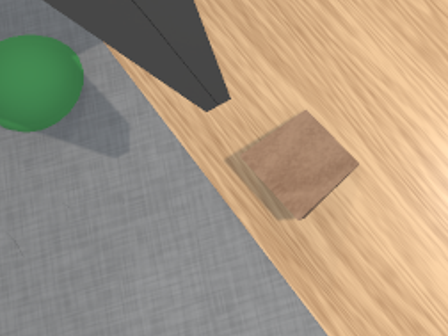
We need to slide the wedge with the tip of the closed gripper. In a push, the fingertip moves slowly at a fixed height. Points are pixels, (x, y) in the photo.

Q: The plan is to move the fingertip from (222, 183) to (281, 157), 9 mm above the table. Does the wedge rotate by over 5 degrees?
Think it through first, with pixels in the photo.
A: In the photo, it goes mostly right.
The center of mass is at (296, 168).
The push's line passes above the center of mass.
Pushing right, above the center of mass, turns it clockwise.
Answer: Yes.
